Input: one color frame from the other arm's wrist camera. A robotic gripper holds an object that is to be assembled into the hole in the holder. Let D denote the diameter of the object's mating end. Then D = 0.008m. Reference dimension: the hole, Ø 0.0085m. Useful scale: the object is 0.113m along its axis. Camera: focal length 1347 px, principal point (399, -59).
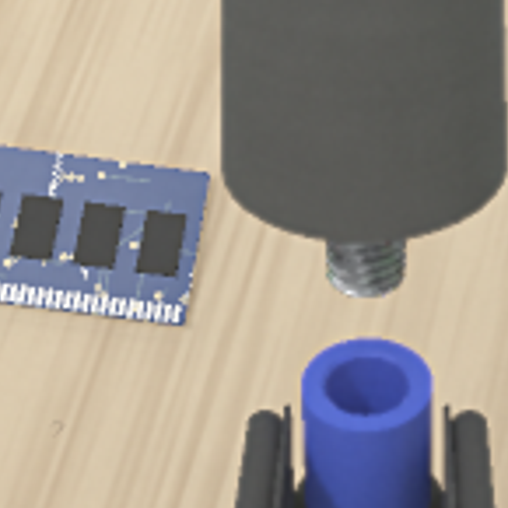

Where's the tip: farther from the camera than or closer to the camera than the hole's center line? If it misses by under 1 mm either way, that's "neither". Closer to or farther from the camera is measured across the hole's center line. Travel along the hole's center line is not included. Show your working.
Tip at (366, 274), hole at (366, 382)
Gap along the axis ≈ 11.7 mm
Pushed straight in, it lands at (367, 367)
Its miss has a component of 14.9 px farther from the camera
Scale that way ≈ 6.88 px/mm
Offset = 14.9 / 6.88 = 2.2 mm
Answer: farther

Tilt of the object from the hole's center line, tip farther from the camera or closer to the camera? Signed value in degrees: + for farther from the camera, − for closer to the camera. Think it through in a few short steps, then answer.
Tip at (366, 274)
20 mm back along its center line: (364, 99)
If it were straight, that would be at (364, 100)
The difference has a component of 0.4 px farther from the camera
At about 5.52 px/mm, that's 0.4 / 5.52 = 0.1 mm
Its back end leans asin(0.1 / 20) = 0° that way
Answer: 0

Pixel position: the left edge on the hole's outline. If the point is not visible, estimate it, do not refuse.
(324, 383)

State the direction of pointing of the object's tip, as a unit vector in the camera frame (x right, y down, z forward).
[0.00, 0.92, 0.40]
